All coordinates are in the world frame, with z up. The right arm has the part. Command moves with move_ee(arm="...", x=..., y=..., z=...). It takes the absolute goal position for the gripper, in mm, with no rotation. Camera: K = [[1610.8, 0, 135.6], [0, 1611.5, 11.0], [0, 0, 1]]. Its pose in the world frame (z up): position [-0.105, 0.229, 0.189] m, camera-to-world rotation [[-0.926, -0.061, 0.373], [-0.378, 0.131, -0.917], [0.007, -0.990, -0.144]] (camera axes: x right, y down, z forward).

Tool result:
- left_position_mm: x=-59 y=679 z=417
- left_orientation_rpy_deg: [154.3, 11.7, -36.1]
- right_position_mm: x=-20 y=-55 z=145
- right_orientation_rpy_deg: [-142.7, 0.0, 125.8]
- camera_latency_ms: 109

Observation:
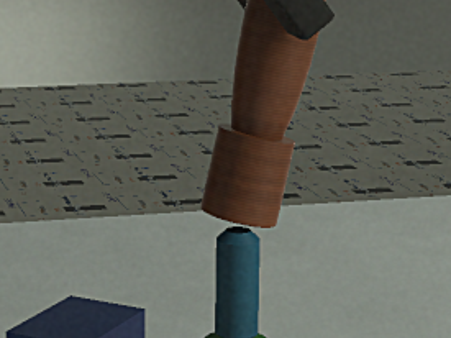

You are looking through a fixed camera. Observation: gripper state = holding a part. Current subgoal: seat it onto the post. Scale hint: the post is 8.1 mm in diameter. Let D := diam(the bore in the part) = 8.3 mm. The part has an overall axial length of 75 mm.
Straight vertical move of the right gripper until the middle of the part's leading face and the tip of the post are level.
move_ee(arm="right", x=-20, y=-55, z=143)
